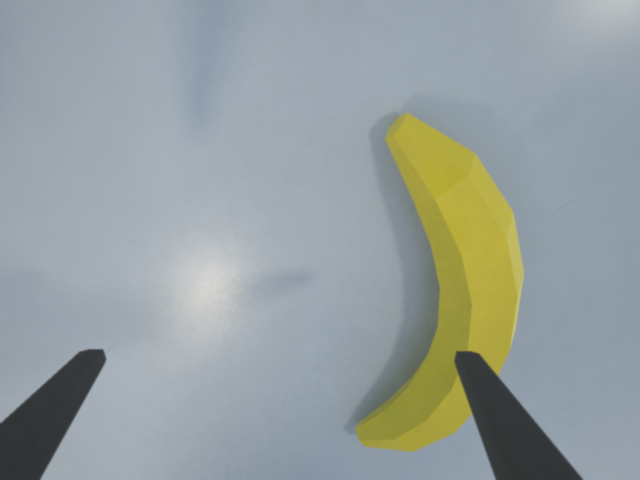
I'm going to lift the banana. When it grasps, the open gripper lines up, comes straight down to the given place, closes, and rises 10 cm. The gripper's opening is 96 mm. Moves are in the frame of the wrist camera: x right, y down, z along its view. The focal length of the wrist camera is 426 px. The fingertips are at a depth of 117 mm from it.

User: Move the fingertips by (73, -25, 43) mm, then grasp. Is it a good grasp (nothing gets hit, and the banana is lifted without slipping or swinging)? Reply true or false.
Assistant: true
